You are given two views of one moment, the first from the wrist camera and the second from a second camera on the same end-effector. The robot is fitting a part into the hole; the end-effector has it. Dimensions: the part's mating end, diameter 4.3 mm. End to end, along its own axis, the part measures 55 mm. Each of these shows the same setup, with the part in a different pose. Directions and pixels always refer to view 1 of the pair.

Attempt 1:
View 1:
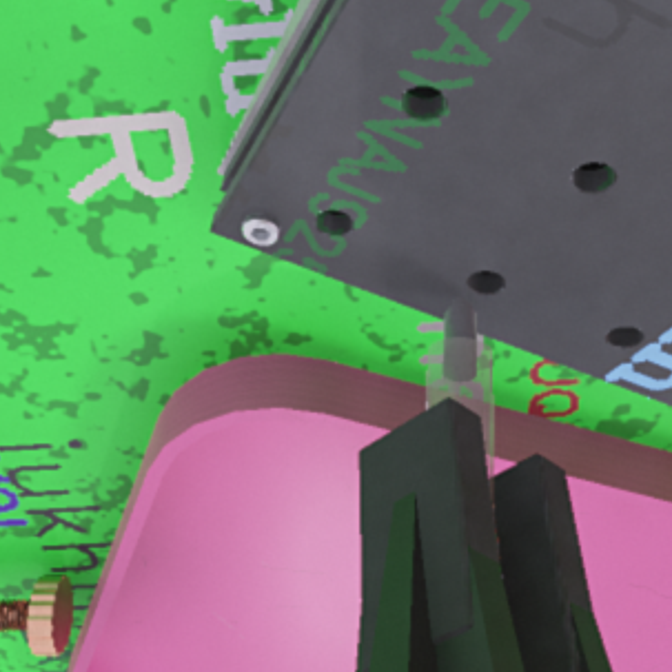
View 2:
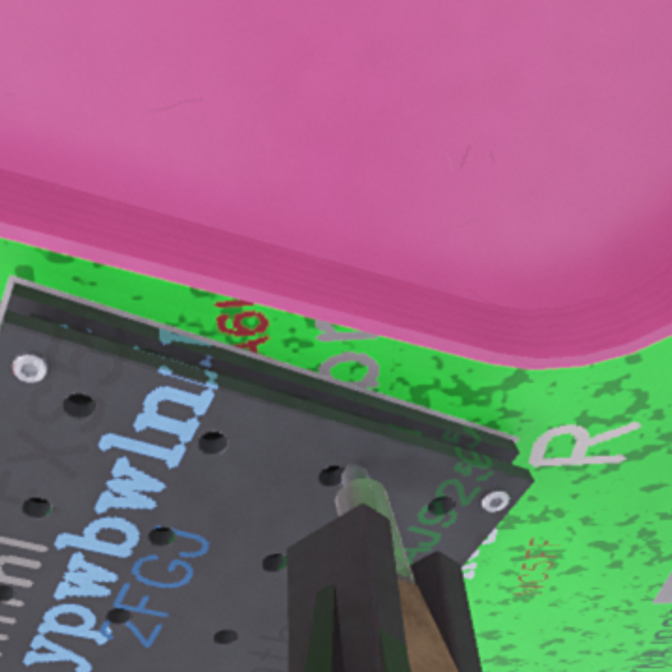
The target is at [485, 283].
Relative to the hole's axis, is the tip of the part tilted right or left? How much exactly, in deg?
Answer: 0.9° left
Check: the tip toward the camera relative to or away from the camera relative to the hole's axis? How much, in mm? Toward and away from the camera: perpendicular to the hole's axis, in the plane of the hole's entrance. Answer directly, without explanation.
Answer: 2.6 mm away
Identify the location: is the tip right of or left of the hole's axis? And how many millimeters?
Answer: 3.2 mm left
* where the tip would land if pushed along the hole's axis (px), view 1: [461, 294]
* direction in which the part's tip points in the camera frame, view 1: [0.09, -0.81, 0.58]

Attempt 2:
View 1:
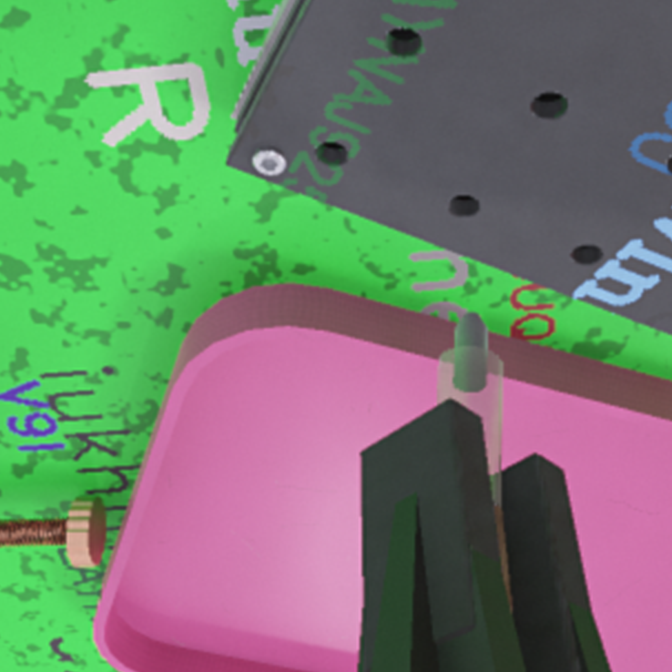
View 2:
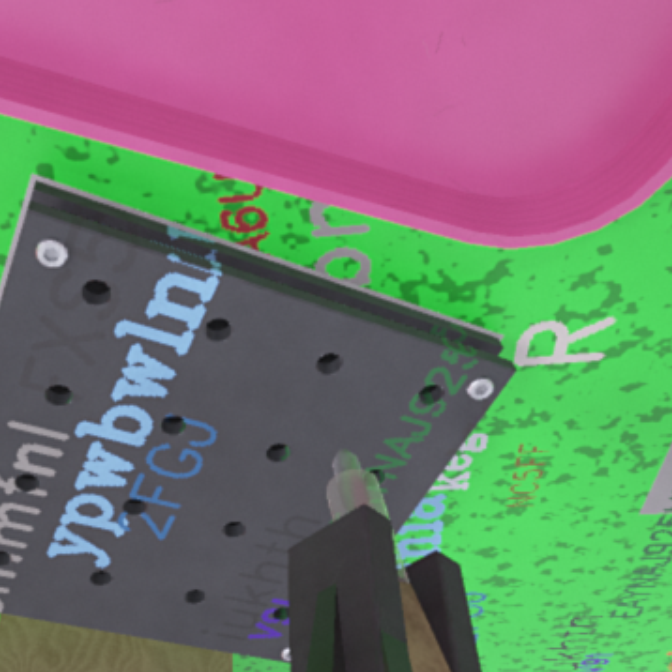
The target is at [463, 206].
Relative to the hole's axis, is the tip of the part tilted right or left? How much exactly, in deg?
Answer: 0.3° right
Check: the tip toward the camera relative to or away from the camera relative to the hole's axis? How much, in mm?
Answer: 2.0 mm toward
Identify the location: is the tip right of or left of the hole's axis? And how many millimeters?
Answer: 1.6 mm right
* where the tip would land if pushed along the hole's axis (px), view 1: [474, 197]
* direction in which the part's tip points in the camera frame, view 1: [0.12, -0.75, 0.65]

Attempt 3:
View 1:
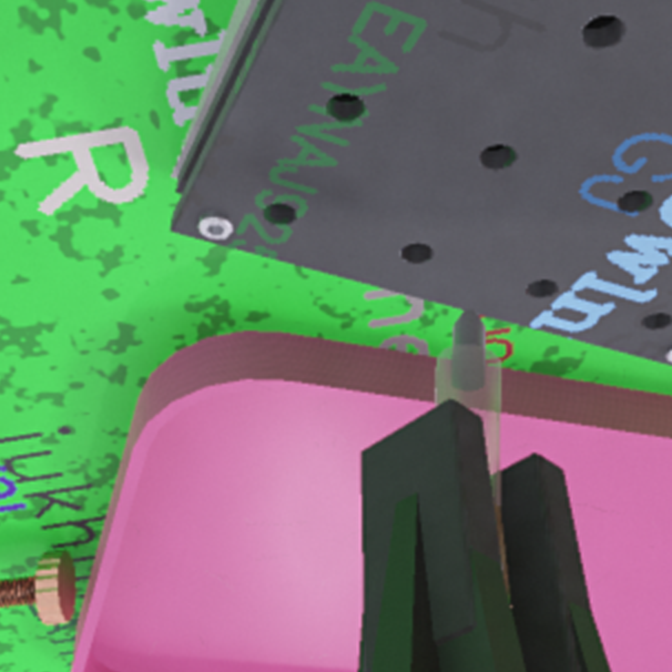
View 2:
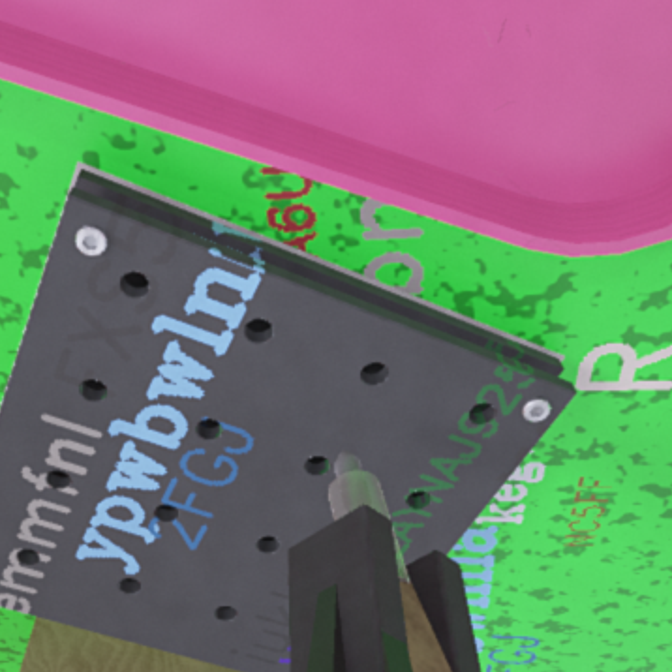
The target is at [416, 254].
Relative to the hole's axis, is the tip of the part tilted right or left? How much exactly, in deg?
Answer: 5.4° right
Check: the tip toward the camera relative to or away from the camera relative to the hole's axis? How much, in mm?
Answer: 5.3 mm toward
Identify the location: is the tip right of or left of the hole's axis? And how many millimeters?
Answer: 6.8 mm right
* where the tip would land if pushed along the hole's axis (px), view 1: [462, 228]
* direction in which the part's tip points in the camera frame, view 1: [0.12, -0.76, 0.64]

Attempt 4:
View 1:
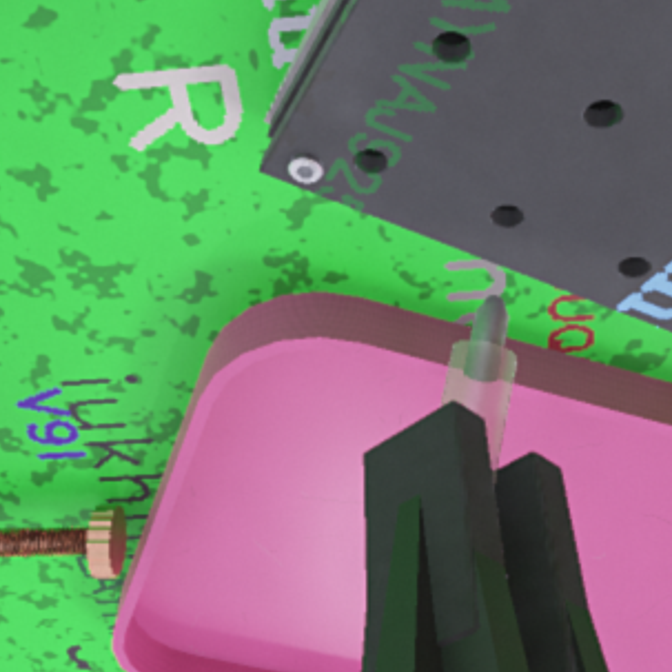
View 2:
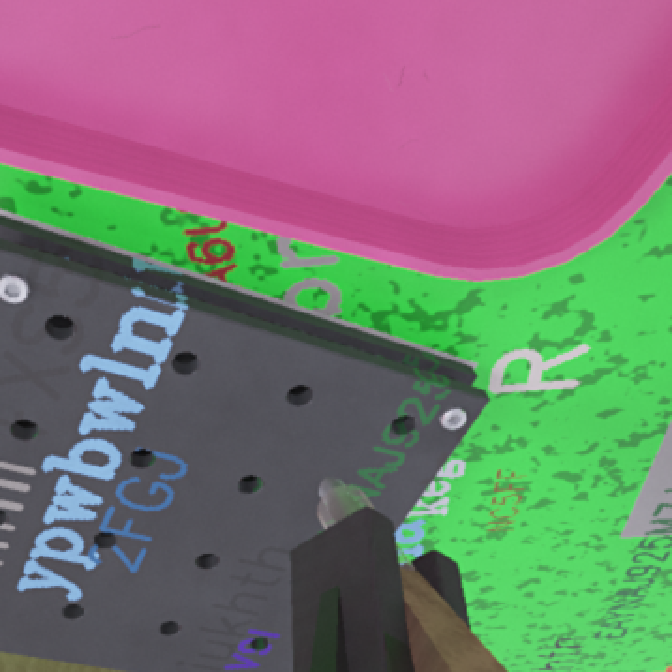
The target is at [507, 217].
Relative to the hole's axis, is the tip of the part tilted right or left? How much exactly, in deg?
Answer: 8.8° right
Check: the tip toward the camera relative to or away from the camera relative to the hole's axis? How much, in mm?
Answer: 4.5 mm toward
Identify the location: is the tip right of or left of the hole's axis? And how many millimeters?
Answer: 1.4 mm left
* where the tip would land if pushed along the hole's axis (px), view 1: [497, 195]
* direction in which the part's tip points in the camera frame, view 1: [0.25, -0.86, 0.44]
